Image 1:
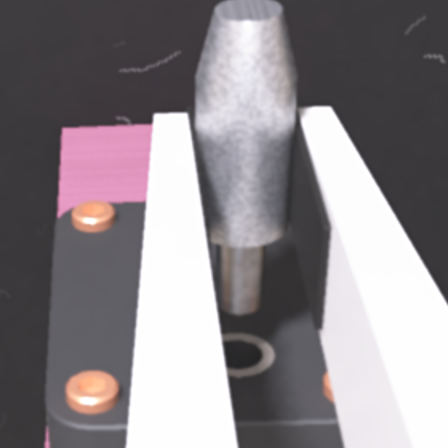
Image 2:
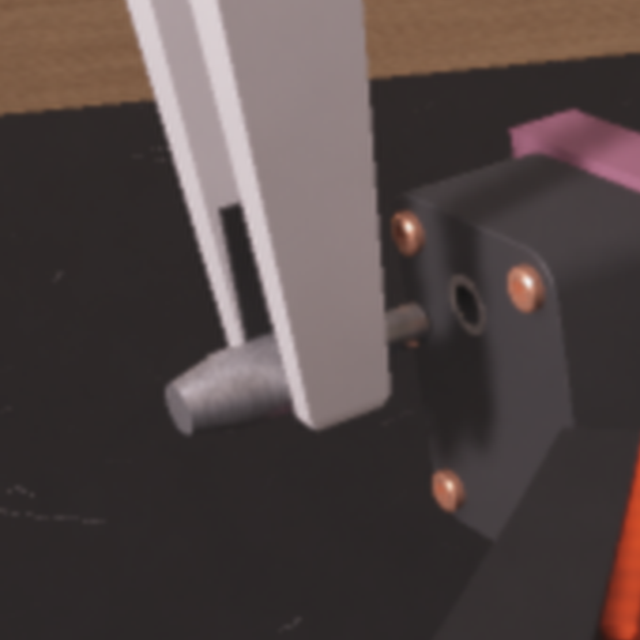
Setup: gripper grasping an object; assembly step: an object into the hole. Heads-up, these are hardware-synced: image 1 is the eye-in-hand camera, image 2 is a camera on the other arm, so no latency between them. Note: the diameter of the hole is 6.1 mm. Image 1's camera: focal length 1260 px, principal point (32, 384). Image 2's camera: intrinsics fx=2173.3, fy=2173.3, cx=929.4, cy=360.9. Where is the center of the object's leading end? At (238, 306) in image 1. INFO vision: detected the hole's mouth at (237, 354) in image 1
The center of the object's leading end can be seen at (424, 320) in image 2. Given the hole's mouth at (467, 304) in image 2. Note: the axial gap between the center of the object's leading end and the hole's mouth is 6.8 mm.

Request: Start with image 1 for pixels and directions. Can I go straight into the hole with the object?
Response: Yes. It's lined up and straight, so slide it straight in.
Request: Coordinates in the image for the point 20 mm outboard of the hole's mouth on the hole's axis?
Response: (242, 205)
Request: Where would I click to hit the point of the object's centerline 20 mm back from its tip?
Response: (243, 149)
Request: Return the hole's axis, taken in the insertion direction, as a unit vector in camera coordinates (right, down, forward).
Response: [0.07, 0.80, 0.60]
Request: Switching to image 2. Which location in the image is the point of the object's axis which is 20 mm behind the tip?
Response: (289, 369)
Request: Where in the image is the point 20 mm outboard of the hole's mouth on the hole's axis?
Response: (336, 352)
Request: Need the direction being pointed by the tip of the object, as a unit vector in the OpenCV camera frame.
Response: [0.72, -0.33, 0.61]
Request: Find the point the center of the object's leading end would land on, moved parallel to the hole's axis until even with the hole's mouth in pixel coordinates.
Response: (467, 304)
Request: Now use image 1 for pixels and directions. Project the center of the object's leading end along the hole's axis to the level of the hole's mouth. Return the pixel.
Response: (237, 354)
